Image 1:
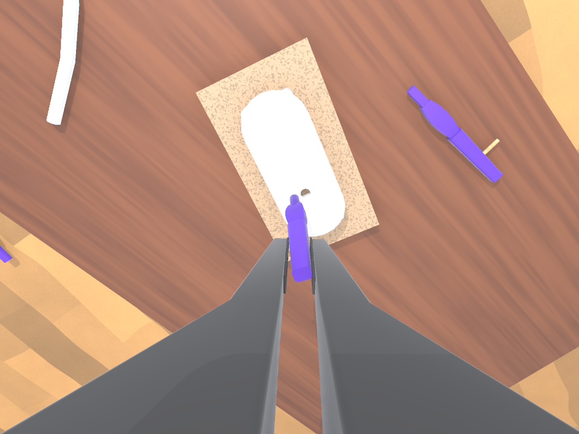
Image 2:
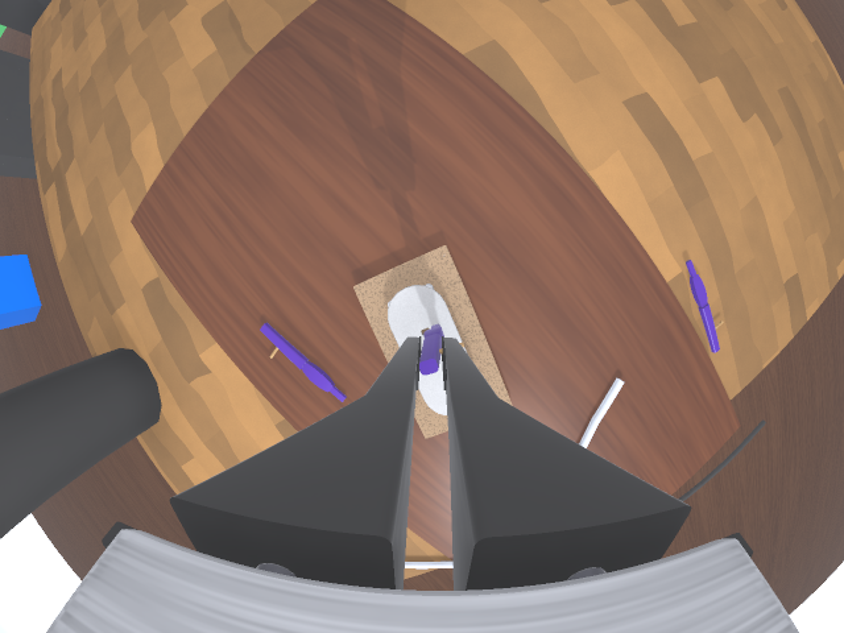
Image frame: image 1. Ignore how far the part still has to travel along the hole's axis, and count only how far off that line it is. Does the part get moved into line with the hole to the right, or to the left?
right
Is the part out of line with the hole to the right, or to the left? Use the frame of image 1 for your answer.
left
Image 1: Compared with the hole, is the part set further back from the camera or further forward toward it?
Further back
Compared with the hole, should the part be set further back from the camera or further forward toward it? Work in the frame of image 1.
Further forward
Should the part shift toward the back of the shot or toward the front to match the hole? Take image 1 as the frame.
Toward the front
